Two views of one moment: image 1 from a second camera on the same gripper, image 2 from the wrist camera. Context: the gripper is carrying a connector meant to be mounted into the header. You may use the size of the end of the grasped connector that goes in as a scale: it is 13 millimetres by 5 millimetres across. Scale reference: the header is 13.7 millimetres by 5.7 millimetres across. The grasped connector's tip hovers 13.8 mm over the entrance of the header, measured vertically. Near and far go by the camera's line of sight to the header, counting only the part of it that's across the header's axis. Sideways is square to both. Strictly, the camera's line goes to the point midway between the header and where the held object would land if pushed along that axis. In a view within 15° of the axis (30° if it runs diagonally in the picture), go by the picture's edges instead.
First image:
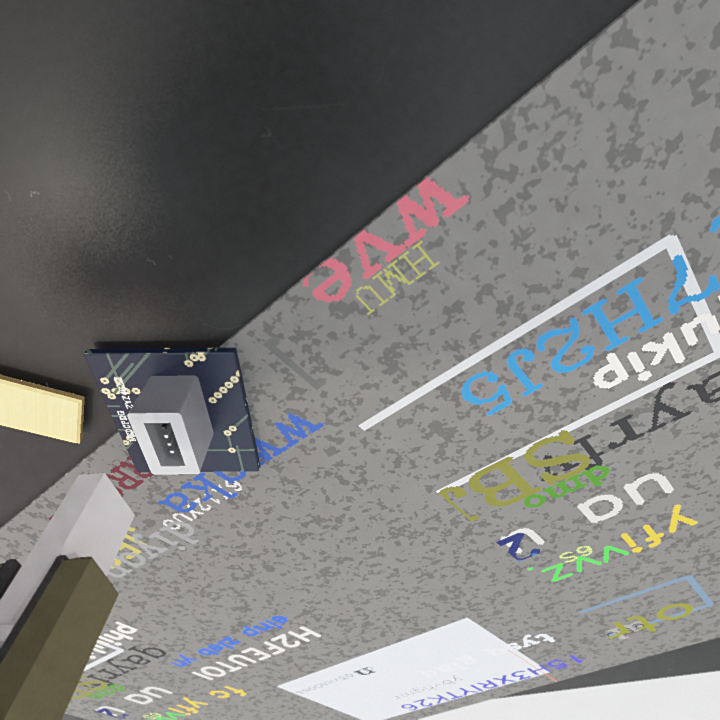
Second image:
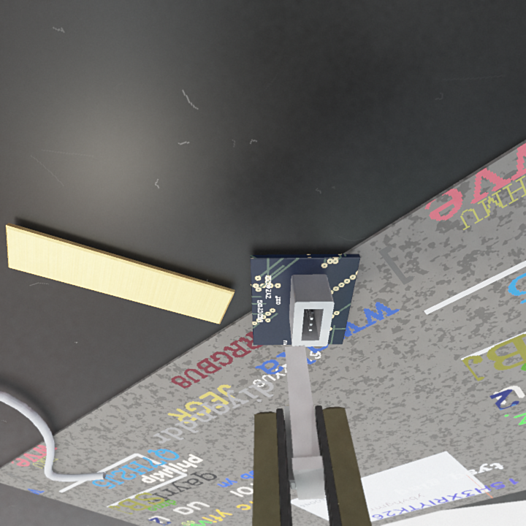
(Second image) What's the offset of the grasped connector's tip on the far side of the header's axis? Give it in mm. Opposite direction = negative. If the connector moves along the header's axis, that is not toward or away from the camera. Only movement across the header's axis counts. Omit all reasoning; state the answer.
-2.1
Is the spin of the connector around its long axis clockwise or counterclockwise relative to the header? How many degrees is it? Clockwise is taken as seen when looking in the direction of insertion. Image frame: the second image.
counterclockwise, 7.2°
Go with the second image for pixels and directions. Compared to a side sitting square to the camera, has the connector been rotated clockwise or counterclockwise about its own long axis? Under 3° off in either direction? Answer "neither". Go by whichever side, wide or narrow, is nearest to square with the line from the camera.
neither
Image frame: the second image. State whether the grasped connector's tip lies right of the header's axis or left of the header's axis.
left
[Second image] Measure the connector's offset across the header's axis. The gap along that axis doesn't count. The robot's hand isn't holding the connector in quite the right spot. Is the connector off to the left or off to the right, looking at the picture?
It's off to the left.
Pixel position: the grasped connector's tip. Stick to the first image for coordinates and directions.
(108, 494)
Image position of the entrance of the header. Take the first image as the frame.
(165, 445)
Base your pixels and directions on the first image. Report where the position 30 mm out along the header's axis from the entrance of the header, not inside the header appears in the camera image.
(102, 580)
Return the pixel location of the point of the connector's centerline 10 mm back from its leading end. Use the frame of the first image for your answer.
(83, 542)
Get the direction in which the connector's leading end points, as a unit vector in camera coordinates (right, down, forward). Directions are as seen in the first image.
[-0.01, -0.59, 0.81]
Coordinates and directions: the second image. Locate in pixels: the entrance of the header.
(311, 325)
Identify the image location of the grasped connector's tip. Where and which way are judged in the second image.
(296, 361)
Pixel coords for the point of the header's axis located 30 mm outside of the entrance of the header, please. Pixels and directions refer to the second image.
(328, 424)
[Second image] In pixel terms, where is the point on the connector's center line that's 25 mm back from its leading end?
(307, 464)
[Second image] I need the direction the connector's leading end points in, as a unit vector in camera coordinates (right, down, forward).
[-0.01, -0.59, 0.81]
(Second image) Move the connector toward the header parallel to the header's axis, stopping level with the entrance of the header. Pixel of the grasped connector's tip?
(292, 322)
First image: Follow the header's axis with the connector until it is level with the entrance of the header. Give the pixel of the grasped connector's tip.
(136, 441)
